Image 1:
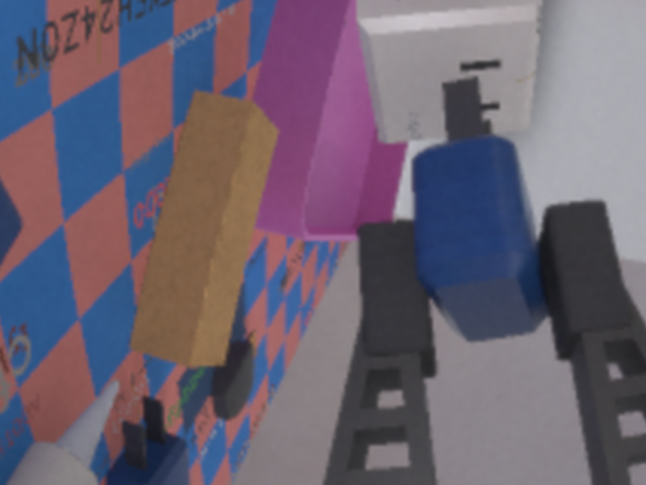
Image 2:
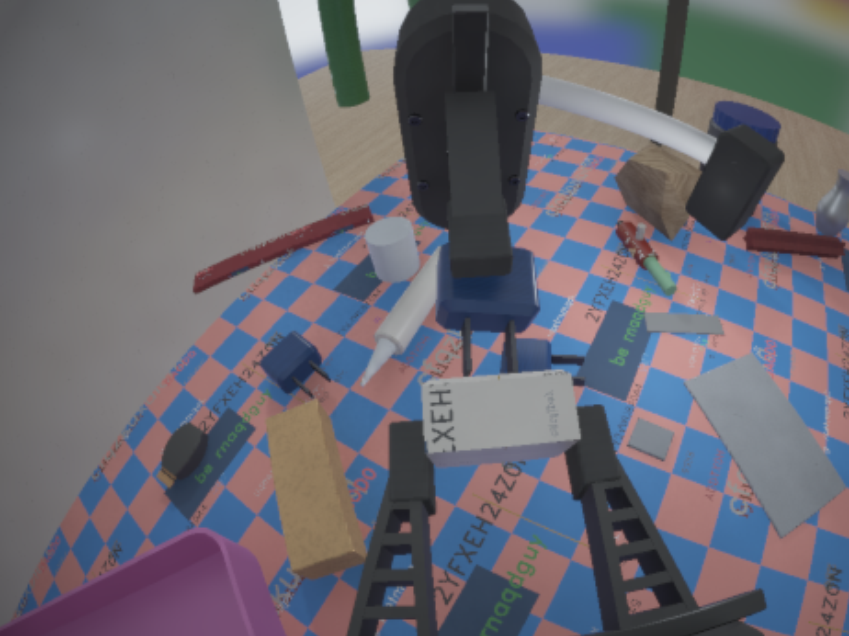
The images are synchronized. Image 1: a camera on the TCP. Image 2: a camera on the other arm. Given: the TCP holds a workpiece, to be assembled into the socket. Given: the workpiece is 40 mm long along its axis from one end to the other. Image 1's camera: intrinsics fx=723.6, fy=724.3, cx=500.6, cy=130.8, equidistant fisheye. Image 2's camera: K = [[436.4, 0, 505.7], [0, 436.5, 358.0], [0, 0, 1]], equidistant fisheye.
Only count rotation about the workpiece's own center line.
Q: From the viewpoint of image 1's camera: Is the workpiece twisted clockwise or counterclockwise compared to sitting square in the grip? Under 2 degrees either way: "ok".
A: counterclockwise
